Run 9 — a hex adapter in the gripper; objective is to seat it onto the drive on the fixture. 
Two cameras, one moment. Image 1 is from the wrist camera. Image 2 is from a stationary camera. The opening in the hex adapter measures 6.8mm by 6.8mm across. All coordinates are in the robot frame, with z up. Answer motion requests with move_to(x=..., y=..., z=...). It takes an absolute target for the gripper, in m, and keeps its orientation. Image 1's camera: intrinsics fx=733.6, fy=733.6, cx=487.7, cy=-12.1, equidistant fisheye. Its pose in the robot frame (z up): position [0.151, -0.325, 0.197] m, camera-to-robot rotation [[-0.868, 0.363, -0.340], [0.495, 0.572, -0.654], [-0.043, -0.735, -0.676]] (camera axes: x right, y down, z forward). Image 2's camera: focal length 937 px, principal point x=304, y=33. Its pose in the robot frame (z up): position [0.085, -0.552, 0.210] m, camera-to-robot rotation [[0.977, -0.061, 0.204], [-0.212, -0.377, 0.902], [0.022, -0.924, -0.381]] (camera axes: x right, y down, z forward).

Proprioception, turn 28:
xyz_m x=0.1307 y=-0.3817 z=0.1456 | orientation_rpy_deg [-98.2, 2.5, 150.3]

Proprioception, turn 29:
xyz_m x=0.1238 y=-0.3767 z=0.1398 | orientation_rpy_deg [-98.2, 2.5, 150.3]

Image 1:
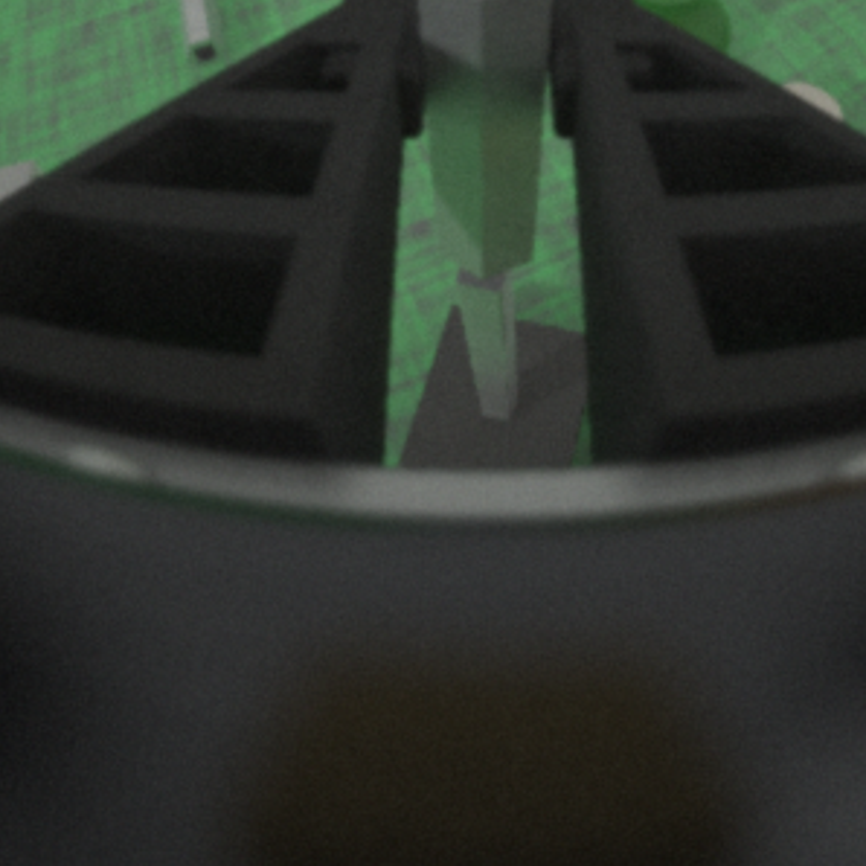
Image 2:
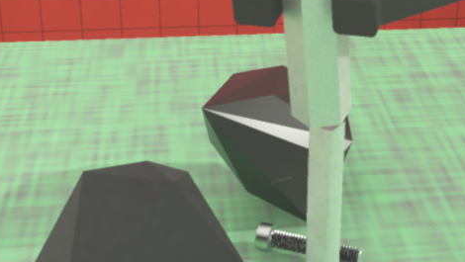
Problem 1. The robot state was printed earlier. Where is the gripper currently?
x=0.1238 y=-0.3767 z=0.1398

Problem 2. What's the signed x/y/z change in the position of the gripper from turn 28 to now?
x=-0.0069 y=0.0050 z=-0.0058

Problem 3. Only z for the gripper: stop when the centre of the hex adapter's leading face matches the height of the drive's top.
move_to(x=0.1238, y=-0.3767, z=0.1360)
